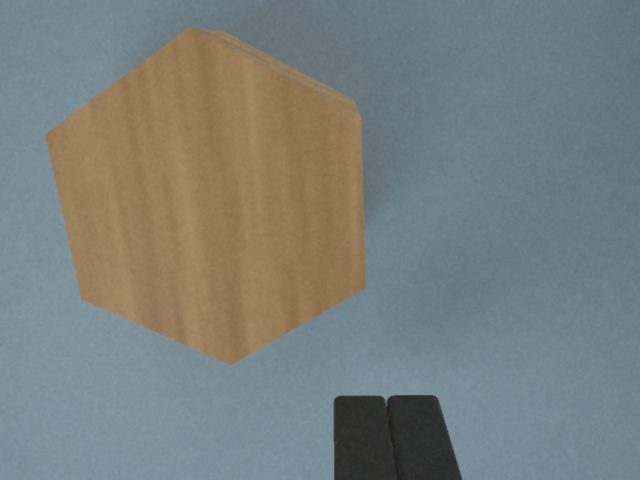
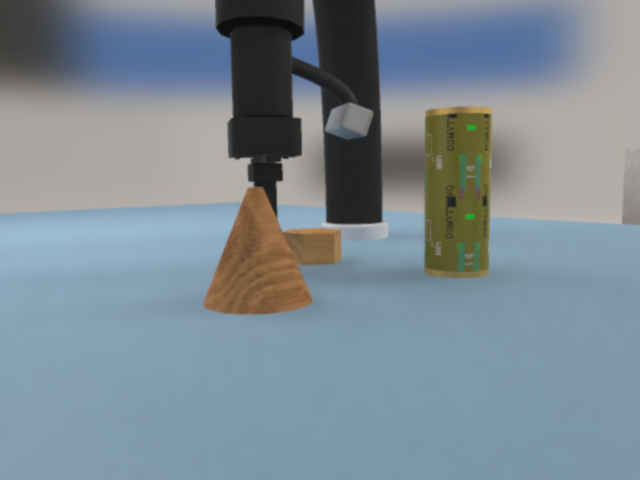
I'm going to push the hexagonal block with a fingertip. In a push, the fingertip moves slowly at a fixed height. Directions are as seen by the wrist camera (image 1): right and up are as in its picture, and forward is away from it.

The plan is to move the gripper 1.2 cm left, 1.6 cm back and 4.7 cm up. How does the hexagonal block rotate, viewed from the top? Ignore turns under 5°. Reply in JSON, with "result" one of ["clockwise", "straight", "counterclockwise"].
{"result": "counterclockwise"}

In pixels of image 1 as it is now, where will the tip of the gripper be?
(326, 196)

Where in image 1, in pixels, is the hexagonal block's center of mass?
(227, 192)
